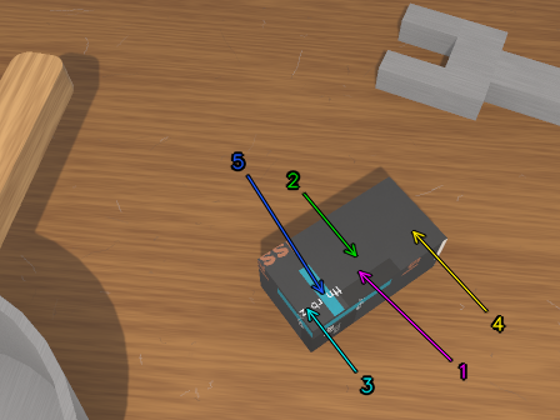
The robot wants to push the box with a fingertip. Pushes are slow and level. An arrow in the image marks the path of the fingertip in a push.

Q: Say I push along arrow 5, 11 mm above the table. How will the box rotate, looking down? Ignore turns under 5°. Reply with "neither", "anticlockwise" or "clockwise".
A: anticlockwise
